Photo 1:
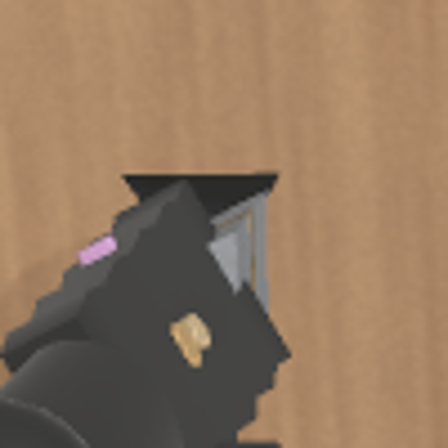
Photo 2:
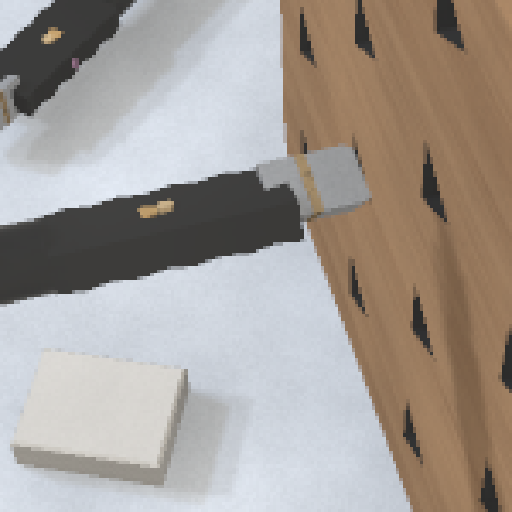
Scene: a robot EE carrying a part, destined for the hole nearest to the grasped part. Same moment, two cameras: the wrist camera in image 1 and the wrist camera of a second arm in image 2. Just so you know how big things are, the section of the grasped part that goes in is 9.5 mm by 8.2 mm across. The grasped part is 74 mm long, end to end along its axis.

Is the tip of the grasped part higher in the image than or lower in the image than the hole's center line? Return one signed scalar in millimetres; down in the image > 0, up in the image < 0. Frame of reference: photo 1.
-0.2
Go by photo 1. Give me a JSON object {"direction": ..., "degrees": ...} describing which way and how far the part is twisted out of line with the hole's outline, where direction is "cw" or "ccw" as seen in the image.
{"direction": "ccw", "degrees": 27}
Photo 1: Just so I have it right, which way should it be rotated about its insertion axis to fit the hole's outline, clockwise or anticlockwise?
Clockwise
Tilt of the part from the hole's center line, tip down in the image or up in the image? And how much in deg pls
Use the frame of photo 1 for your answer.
0°
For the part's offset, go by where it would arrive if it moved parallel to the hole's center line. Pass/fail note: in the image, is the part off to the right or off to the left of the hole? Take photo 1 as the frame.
Off to the right
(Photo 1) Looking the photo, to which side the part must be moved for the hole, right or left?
Left
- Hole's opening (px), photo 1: [204, 218]
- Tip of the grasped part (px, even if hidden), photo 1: [231, 249]
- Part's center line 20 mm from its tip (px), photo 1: [173, 328]
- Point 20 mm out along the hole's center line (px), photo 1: [146, 291]
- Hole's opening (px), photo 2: [431, 187]
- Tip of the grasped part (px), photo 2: [361, 184]
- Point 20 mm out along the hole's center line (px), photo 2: [285, 221]
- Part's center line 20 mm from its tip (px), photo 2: [210, 218]
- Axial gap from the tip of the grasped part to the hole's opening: 9.7 mm
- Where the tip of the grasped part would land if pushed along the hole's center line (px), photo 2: [433, 167]
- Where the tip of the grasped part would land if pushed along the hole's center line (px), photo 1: [255, 216]
